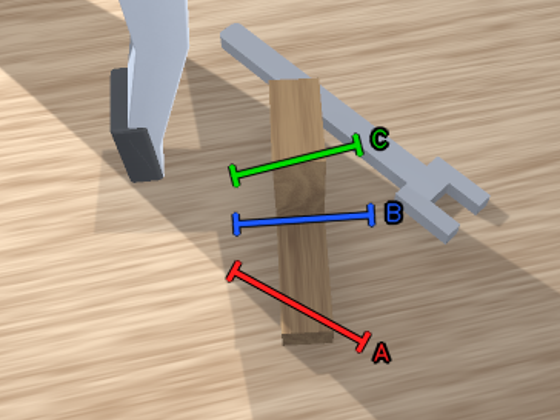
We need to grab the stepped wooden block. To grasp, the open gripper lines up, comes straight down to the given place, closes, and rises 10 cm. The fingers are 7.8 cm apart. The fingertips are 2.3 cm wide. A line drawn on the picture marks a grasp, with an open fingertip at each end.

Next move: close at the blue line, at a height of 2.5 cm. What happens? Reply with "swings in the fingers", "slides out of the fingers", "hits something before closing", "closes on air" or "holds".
holds
